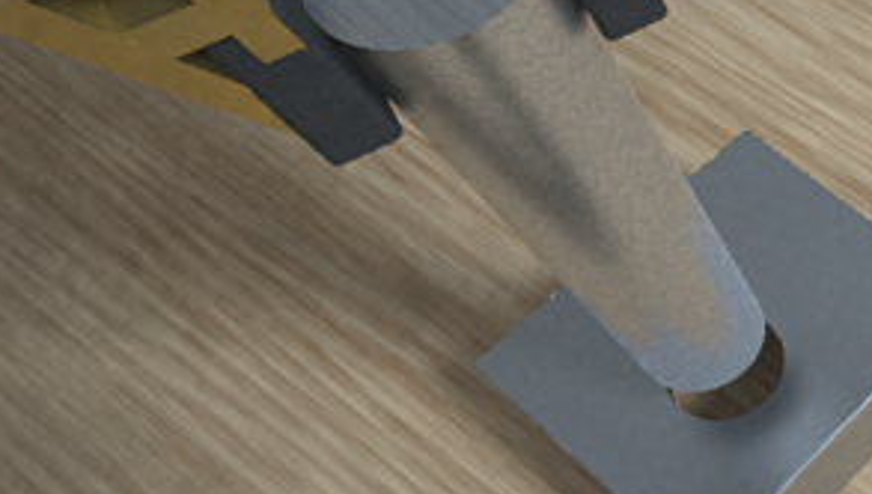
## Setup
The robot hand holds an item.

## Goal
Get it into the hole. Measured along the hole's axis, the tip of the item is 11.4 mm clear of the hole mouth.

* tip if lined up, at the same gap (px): [700, 333]
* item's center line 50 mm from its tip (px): [535, 113]
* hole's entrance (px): [724, 365]
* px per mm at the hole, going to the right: 6.4
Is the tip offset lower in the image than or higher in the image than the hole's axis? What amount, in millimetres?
0.0 mm
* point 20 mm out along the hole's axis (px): [680, 306]
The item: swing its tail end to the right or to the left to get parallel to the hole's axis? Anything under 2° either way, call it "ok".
ok
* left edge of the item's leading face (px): [637, 332]
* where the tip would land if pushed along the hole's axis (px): [724, 365]
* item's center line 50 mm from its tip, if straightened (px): [535, 113]
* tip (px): [700, 333]
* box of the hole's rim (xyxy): [663, 311, 784, 420]
